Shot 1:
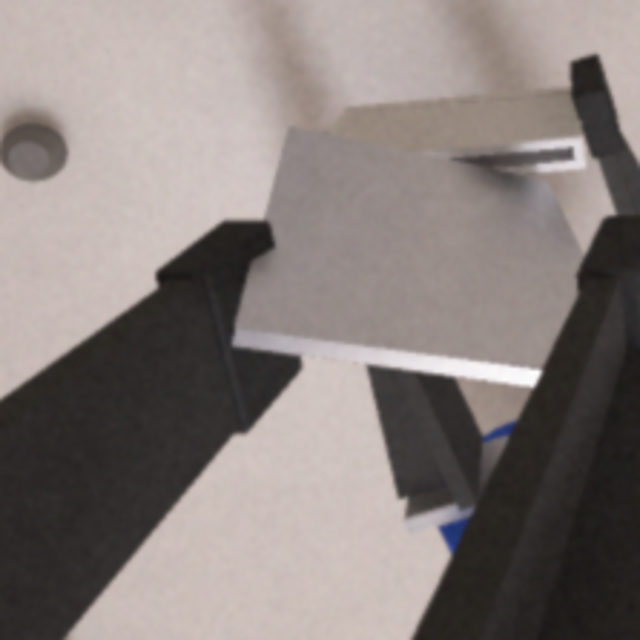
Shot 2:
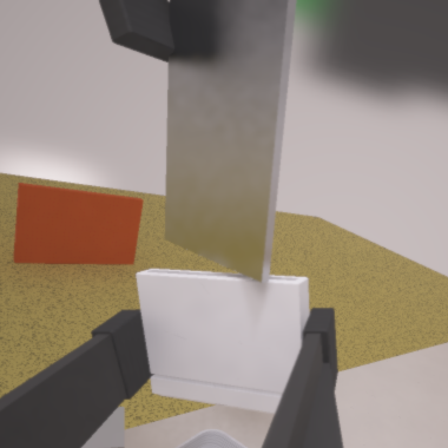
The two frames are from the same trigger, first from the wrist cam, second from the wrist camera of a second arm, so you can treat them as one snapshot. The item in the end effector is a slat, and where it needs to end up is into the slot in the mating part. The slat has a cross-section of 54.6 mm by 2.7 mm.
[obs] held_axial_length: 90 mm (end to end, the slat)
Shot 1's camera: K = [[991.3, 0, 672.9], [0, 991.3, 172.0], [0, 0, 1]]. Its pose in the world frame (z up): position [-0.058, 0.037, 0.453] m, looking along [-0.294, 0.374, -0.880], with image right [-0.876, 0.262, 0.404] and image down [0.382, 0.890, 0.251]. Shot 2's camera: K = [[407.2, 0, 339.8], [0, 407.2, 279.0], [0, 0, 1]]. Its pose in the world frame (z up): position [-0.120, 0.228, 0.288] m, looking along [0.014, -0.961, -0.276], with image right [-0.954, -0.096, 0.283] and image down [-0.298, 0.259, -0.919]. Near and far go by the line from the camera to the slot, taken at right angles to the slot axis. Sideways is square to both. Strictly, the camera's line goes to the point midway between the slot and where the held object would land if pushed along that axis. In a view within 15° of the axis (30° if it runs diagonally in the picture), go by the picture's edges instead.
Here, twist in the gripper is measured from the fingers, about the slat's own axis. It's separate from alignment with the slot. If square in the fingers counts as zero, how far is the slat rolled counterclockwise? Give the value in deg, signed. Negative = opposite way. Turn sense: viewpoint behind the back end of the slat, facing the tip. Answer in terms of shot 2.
-22
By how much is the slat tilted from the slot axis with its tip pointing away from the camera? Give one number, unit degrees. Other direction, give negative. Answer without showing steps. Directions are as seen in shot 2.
+6
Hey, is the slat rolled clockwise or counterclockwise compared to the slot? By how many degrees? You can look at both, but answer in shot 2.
clockwise, 22°
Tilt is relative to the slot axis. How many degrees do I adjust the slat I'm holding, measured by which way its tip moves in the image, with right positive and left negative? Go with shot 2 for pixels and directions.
8°
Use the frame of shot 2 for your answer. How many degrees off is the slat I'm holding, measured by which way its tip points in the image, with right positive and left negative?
-8°
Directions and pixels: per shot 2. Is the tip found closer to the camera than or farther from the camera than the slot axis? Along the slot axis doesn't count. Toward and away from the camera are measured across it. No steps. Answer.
farther
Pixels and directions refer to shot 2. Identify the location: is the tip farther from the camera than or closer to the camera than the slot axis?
farther
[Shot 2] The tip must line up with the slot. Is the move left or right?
right
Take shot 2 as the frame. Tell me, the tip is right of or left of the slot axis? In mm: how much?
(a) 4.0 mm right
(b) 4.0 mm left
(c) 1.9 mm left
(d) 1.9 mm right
c
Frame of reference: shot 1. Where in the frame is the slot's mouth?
(448, 165)
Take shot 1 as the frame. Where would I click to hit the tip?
(421, 159)
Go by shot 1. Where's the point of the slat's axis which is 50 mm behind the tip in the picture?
(436, 250)
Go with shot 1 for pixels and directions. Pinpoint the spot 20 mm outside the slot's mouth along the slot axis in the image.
(438, 198)
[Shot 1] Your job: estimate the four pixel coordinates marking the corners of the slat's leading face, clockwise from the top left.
(288, 125), (546, 179), (543, 190), (285, 137)
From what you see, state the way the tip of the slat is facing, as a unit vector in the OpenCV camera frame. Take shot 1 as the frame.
[-0.28, -0.32, 0.91]
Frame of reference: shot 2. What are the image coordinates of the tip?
(211, 258)
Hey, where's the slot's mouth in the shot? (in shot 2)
(218, 274)
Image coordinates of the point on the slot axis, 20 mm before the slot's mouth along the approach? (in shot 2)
(212, 212)
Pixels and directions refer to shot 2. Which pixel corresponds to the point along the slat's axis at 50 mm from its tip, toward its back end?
(219, 97)
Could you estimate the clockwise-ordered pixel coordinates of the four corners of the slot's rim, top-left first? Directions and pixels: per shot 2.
(145, 271), (152, 269), (299, 278), (294, 280)
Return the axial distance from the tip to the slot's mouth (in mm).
4.5 mm
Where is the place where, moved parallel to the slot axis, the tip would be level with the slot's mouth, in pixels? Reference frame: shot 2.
(212, 272)
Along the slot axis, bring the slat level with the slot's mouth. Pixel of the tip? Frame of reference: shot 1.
(424, 152)
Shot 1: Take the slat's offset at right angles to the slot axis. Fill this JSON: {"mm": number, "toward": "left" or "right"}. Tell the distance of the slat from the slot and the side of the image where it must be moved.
{"mm": 5.7, "toward": "right"}
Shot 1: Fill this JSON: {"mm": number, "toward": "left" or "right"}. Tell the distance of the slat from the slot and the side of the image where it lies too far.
{"mm": 5.7, "toward": "left"}
